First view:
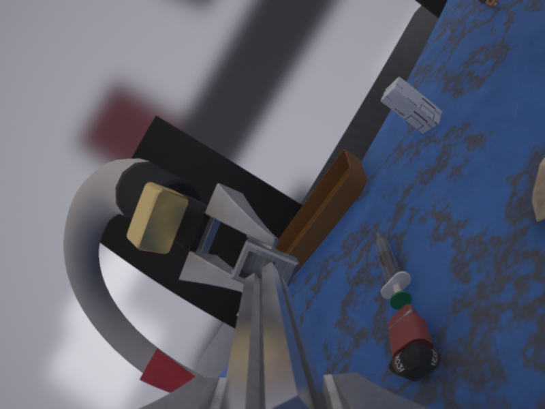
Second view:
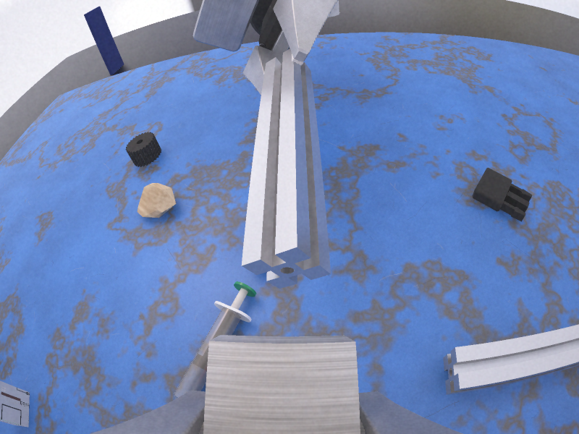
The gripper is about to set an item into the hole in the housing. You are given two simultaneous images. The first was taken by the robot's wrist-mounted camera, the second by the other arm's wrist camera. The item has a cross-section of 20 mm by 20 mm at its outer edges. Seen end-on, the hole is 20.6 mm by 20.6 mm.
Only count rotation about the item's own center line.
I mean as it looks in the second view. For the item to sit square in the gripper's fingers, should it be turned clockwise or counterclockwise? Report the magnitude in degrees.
30.9° counterclockwise
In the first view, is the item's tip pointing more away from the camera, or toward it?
Away
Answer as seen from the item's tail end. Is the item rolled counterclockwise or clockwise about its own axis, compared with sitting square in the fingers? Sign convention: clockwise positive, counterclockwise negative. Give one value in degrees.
-30.9
